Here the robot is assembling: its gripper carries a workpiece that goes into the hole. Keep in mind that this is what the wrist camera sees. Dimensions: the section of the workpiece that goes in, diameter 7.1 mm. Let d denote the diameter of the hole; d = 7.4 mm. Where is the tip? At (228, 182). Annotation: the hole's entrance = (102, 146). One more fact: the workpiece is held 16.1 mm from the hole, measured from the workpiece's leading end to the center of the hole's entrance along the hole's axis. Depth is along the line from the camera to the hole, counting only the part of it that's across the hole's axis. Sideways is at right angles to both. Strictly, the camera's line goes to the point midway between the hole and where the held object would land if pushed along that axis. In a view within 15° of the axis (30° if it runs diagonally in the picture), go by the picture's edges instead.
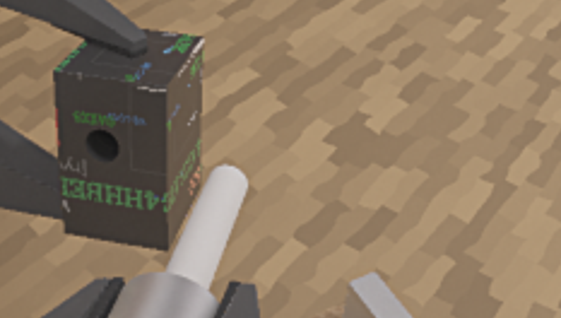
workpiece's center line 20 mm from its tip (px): (199, 249)
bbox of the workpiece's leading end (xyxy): [209, 165, 247, 199]
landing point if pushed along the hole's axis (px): (247, 141)
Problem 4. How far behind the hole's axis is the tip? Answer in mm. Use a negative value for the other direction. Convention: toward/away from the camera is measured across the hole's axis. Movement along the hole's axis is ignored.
-19.2
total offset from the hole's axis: 30.6 mm
